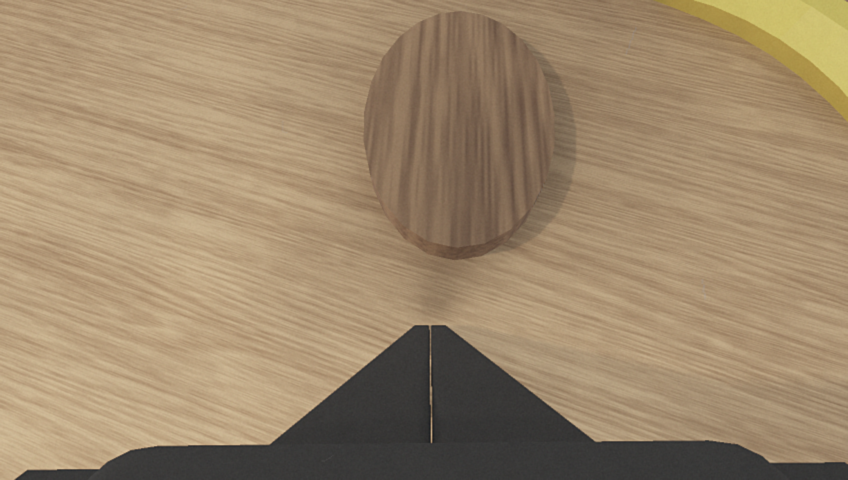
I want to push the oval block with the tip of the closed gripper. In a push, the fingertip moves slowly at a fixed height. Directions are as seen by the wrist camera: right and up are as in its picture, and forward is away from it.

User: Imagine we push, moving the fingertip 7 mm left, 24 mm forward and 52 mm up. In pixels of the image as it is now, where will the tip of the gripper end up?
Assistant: (412, 186)

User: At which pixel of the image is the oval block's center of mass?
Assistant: (457, 122)

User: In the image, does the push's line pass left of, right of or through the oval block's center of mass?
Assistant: Left of it

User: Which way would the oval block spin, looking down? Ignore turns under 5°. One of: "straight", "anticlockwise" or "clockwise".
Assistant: clockwise

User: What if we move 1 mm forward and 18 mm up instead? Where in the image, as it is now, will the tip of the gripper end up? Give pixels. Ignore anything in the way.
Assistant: (430, 277)
